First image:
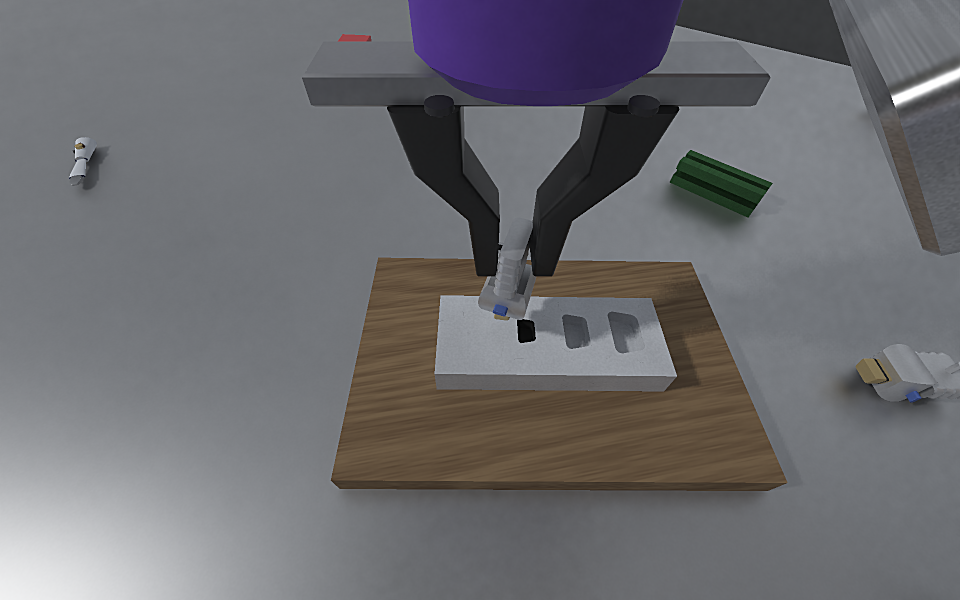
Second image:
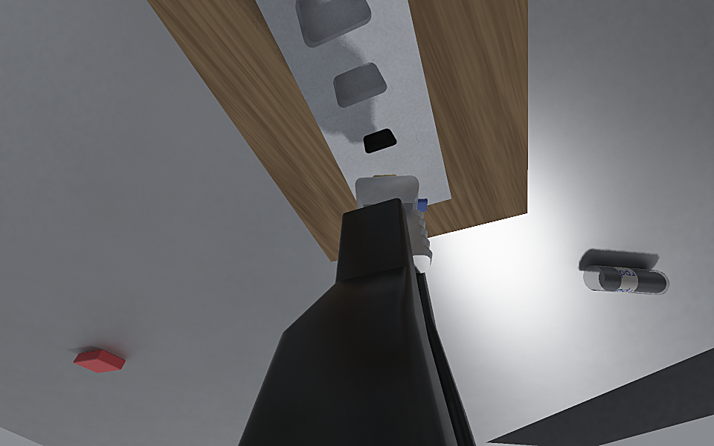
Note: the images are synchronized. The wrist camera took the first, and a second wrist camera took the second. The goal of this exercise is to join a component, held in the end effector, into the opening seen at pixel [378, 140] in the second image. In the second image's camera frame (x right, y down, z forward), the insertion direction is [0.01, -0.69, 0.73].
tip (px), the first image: [504, 310]
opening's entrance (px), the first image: [526, 330]
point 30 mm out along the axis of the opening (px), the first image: [537, 276]
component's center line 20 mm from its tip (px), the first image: [511, 272]
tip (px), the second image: [384, 181]
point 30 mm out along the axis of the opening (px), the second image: [384, 199]
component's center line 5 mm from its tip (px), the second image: [385, 190]
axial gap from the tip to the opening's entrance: 10 mm
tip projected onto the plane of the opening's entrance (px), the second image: [382, 164]
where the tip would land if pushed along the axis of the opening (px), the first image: [502, 326]

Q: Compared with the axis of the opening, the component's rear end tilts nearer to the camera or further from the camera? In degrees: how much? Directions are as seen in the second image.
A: 2.1° nearer

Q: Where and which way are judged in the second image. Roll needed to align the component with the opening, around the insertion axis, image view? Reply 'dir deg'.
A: ccw 17.6

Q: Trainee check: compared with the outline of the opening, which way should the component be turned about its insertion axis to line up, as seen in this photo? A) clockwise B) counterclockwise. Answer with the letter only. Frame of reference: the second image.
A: B

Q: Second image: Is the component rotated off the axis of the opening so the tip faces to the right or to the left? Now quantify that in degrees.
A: 0.4° right

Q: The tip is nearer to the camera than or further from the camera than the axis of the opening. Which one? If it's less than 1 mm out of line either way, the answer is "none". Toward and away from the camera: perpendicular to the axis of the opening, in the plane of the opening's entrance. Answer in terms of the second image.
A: further
